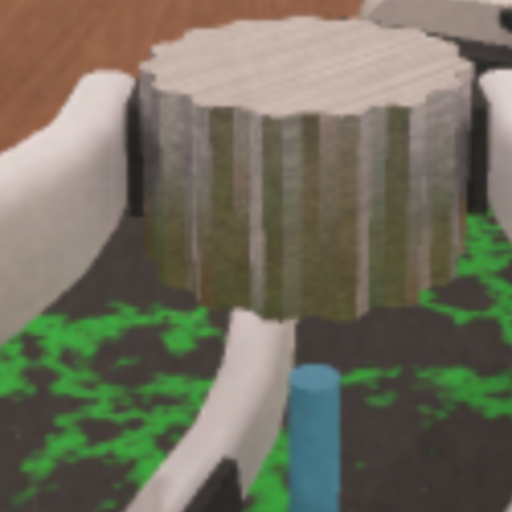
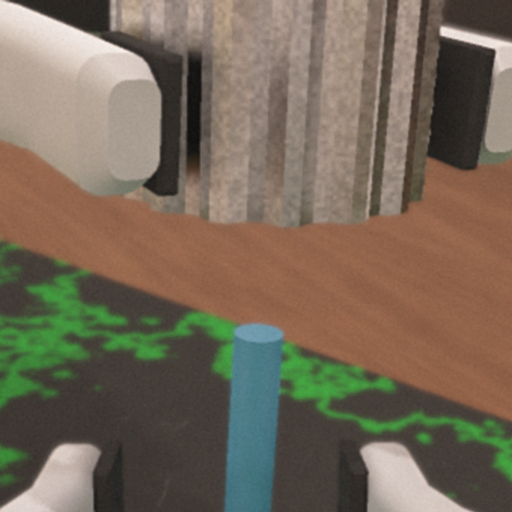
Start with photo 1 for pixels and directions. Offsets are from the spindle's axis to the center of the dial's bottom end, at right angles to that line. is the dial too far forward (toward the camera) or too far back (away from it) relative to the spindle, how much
too far forward, 1.5 mm
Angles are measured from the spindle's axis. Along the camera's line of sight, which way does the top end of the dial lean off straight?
Toward the camera
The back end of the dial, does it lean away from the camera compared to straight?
No
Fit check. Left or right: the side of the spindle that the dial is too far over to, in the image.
Left
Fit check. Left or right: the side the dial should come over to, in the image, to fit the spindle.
Right
